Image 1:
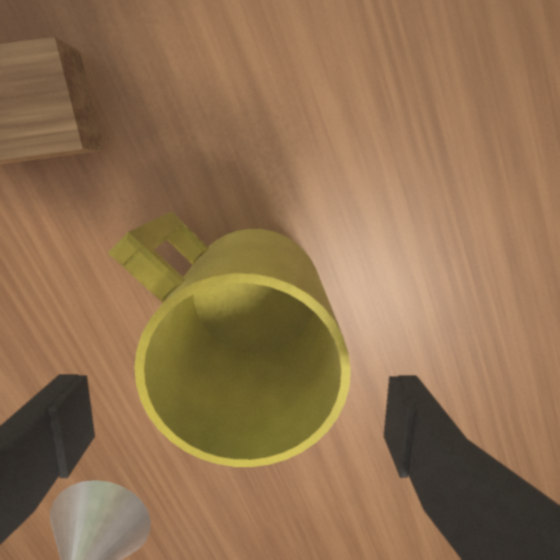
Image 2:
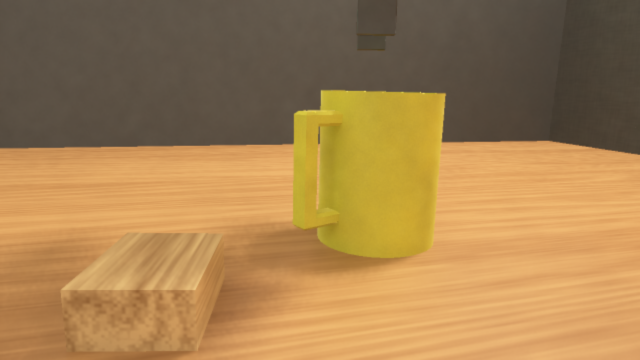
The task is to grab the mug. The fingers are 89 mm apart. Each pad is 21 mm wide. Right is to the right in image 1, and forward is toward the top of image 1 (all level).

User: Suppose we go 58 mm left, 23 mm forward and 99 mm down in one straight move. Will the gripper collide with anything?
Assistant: Yes
